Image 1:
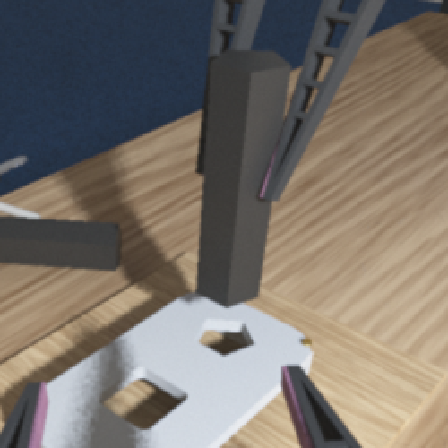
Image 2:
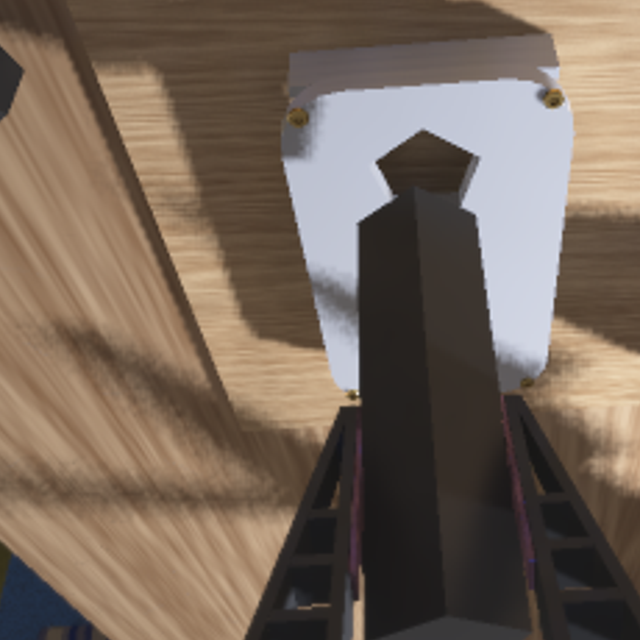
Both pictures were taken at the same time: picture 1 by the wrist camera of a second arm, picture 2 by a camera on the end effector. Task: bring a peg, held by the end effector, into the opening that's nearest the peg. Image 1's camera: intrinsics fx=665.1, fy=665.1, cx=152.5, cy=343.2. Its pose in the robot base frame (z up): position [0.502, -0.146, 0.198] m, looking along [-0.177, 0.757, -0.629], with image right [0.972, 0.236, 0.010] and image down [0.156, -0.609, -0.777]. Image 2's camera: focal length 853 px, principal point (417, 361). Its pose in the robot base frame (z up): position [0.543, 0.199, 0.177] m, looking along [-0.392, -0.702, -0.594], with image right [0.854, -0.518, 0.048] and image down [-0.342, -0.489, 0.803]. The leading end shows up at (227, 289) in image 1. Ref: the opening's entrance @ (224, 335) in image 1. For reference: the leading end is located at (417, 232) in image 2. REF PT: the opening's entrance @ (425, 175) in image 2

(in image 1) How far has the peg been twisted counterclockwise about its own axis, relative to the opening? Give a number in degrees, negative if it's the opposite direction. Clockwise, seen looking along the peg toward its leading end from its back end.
0
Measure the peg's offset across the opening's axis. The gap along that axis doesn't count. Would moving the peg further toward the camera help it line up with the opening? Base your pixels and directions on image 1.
Yes
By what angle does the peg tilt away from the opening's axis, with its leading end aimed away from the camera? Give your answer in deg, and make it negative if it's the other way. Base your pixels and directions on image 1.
0
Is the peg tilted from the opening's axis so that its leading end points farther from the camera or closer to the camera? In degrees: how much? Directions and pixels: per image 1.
0°
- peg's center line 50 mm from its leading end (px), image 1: (238, 175)
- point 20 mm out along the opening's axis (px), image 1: (228, 297)
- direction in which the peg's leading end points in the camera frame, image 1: [-0.02, 0.78, 0.63]
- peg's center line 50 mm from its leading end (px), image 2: (432, 426)
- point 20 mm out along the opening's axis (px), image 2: (430, 236)
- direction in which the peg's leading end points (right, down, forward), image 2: [-0.05, -0.80, 0.60]
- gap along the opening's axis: 0.0212 m
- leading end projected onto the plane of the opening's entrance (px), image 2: (413, 167)
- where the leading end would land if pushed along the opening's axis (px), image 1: (223, 330)
